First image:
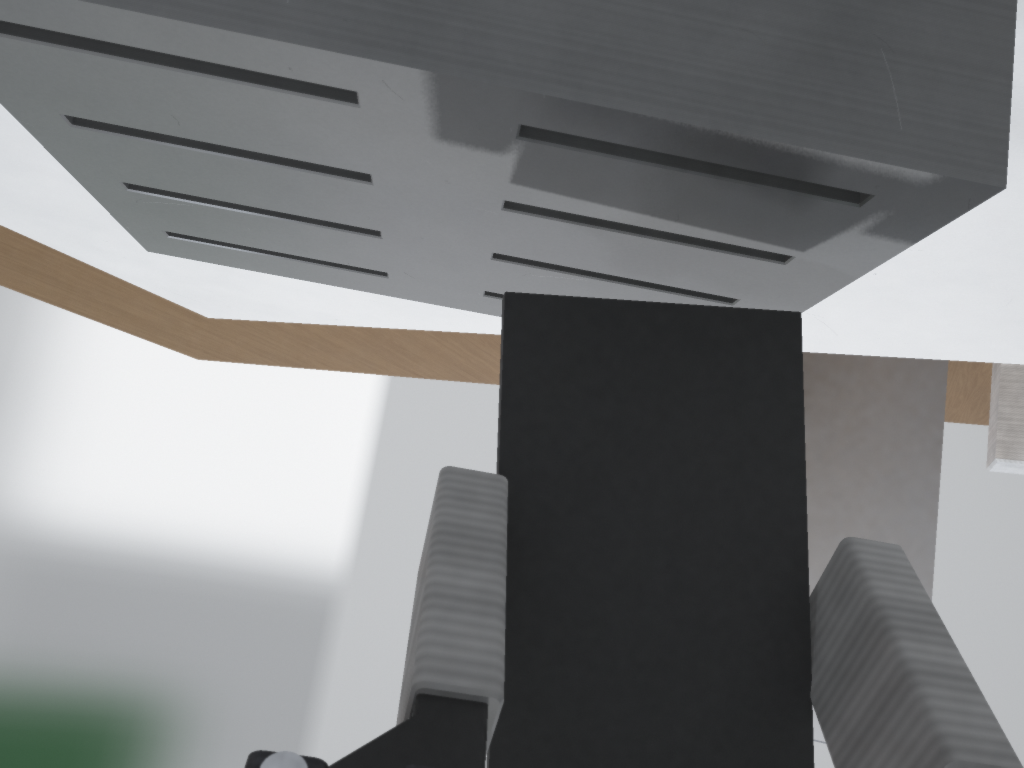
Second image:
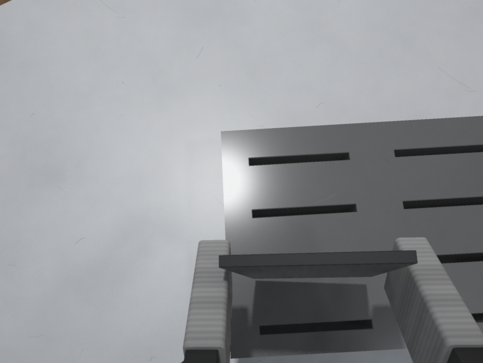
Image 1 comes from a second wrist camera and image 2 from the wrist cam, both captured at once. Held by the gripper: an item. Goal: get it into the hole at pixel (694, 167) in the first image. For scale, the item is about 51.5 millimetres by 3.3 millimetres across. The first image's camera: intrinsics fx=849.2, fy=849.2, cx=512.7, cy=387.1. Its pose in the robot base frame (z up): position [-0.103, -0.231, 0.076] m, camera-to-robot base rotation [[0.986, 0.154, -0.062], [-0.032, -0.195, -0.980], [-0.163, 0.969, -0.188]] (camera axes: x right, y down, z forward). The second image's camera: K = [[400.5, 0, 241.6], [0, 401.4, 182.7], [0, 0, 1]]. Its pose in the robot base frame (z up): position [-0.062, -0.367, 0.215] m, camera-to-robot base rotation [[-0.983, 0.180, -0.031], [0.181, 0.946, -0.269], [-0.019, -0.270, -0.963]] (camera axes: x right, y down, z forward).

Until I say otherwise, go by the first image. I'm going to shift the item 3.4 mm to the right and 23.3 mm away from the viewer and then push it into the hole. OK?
Not yet. That move goes the wrong way. Tilt the item's back end 7° to the left and 2° toward the viewer, pivoting on its leading end. Roll it 3° anticlockwise, as seen from its back end. Move the item 3.4 mm to the right and 23.3 mm toward the viewer. Then push it straight in.
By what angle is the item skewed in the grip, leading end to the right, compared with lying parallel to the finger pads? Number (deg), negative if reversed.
-8
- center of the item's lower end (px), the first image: x=653, y=304
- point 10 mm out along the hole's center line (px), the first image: x=686, y=231
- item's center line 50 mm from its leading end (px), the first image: x=653, y=606
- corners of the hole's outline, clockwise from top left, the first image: x=520, y=125, x=872, y=195, x=858, y=206, x=518, y=138
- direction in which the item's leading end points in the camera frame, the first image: [0.03, -0.98, 0.17]
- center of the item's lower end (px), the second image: x=311, y=274
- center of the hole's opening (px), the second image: x=316, y=327
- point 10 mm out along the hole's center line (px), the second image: x=319, y=328
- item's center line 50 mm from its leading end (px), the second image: x=312, y=266
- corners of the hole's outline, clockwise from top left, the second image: x=259, y=325, x=371, y=319, x=372, y=328, x=260, y=334
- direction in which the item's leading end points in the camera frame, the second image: [0.15, 0.27, 0.95]
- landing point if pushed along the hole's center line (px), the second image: x=306, y=275
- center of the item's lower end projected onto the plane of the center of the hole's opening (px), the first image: x=664, y=227
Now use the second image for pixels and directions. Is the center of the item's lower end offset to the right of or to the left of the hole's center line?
left
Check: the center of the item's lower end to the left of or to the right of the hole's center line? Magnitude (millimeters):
left, 3.2 mm
